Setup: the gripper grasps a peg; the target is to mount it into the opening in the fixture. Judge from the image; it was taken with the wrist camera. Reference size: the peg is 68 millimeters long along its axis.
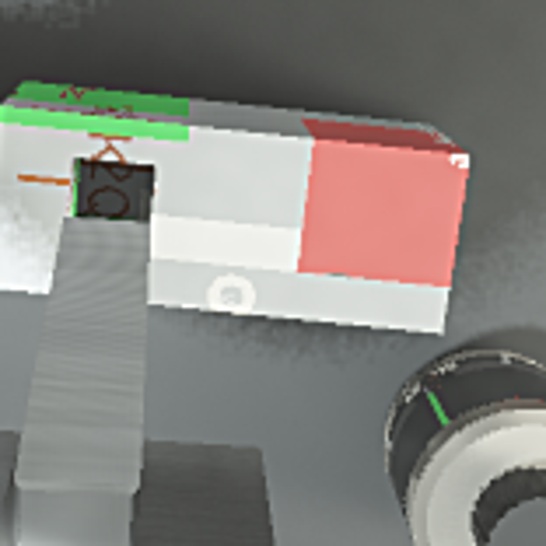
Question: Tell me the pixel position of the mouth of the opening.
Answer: [110, 202]
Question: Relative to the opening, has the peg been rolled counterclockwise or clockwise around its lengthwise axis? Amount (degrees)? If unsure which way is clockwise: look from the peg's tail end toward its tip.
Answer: 2 degrees counterclockwise
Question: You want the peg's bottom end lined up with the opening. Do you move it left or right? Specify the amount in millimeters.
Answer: 0.2 mm right
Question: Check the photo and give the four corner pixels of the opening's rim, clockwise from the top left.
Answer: [72, 156], [156, 165], [148, 247], [65, 238]
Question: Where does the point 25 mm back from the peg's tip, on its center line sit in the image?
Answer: [96, 337]
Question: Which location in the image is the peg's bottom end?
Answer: [105, 257]
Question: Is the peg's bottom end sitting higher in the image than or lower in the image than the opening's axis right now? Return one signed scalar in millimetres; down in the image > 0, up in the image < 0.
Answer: 5.7
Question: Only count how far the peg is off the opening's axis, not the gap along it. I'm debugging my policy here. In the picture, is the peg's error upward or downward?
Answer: Downward
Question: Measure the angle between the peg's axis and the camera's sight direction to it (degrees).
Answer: 24
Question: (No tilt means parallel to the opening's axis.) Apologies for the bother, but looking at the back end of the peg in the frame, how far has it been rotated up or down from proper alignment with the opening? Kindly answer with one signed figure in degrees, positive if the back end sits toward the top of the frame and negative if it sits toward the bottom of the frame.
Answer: -11°
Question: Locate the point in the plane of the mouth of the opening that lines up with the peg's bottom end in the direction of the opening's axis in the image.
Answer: [109, 238]
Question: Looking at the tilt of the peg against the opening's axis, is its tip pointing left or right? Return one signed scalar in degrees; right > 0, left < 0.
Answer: 0
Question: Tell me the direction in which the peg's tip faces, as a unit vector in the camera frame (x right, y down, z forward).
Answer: [0.00, -0.42, 0.91]
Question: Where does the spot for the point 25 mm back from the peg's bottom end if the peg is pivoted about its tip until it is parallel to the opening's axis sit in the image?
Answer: [95, 302]
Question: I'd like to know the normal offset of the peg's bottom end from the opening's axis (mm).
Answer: 5.7
